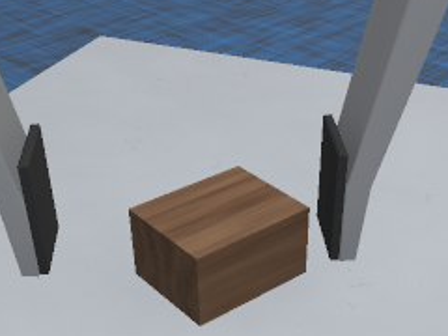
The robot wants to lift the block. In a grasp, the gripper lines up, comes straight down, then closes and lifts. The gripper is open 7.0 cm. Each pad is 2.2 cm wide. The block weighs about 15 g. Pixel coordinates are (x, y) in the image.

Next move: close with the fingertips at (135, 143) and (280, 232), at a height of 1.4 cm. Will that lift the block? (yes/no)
no
